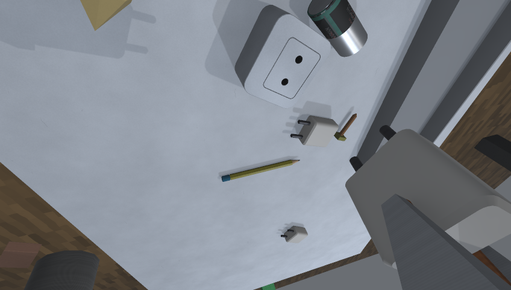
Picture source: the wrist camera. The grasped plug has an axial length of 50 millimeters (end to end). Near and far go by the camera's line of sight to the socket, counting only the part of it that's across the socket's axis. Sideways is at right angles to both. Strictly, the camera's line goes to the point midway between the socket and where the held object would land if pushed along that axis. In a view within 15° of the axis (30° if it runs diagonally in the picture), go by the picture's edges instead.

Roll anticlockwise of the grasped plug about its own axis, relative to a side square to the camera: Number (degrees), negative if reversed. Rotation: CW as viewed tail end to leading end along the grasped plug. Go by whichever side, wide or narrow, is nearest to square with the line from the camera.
17
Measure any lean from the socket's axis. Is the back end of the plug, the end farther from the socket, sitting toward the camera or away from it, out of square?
Toward the camera
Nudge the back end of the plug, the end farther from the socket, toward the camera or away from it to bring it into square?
Away from it
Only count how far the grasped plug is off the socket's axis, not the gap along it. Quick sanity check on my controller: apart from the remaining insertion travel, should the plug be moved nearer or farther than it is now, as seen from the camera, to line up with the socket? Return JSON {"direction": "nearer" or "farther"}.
{"direction": "farther"}
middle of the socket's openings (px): (291,71)
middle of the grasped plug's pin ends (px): (368,144)
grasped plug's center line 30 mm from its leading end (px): (406,191)
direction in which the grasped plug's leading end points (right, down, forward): [0.00, -0.54, 0.84]
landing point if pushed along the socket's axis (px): (290,69)
